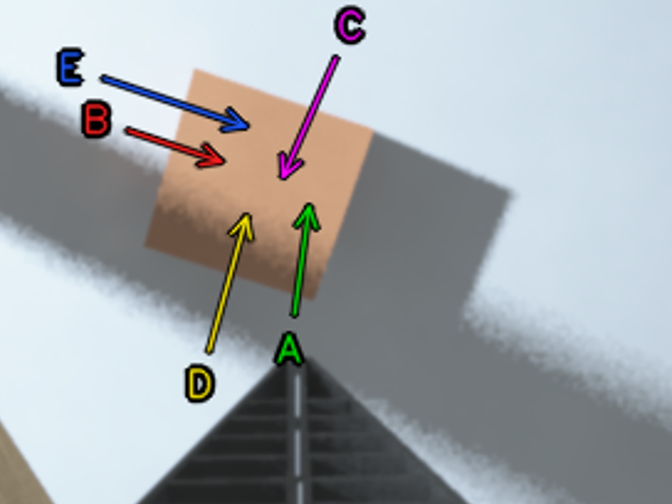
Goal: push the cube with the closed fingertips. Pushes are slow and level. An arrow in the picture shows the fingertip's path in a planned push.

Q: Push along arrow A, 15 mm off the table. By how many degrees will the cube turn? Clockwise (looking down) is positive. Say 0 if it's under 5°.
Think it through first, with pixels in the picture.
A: The push goes from (294, 314) to (309, 207).
In the picture, it goes mostly up.
The center of mass is at (259, 179). Projected to the push's height, it's at (261, 175).
The push's line passes right of the center of mass.
Pushing up, right of the center of mass, turns it counterclockwise.
Answer: -26
